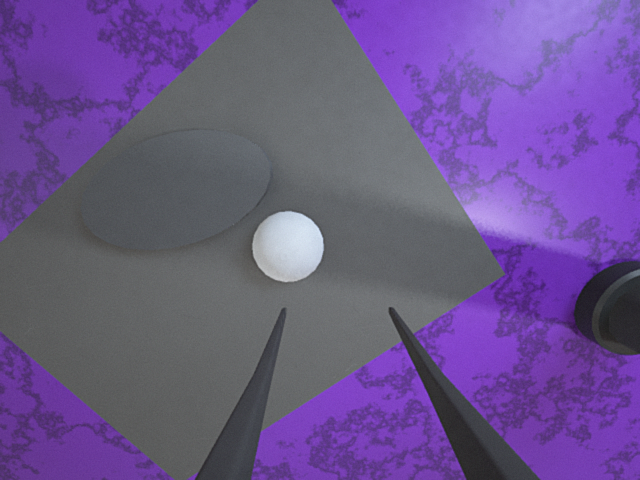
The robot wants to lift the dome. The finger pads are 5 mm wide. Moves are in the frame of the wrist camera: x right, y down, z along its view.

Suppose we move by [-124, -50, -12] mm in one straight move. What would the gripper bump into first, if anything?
Nothing

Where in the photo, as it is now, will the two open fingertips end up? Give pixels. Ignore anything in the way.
[40, 218] and [151, 218]

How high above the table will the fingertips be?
103 mm

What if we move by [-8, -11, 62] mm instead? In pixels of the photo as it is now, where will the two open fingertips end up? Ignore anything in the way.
[286, 275] and [357, 274]

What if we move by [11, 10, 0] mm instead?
[306, 327] and [408, 327]

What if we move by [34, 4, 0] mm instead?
[347, 318] and [449, 317]

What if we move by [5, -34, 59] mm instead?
[302, 246] and [374, 245]
